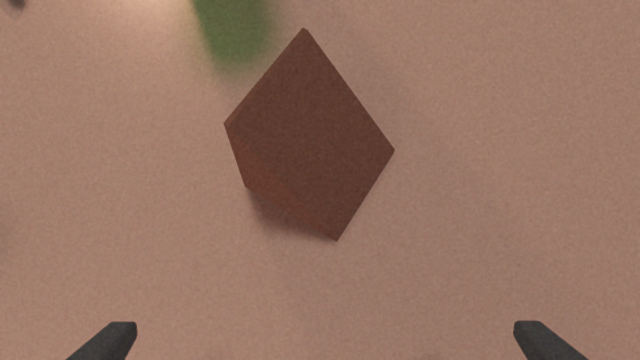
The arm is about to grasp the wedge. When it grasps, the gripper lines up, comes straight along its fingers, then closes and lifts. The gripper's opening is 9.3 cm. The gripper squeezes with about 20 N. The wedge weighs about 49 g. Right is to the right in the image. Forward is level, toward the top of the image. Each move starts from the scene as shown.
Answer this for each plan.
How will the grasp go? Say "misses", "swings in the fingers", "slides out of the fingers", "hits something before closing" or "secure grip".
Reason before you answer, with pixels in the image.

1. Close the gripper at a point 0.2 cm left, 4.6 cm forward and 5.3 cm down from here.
Open fingertips: (197, 224) and (439, 224)
Their height above the table: 0.4 cm
Way in: clear.
The fingers overlap it by 0.6 cm from their tips.
They meet a corner or a slope.
That's too steep for friction to hold.
Answer: slides out of the fingers

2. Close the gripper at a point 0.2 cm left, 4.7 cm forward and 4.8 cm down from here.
Open fingertips: (194, 218) and (441, 218)
Their height above the table: 0.8 cm
Way in: clear.
The fingers overlap it by 0.5 cm from their tips.
They meet a corner or a slope.
That's too steep for friction to hold.
Answer: slides out of the fingers
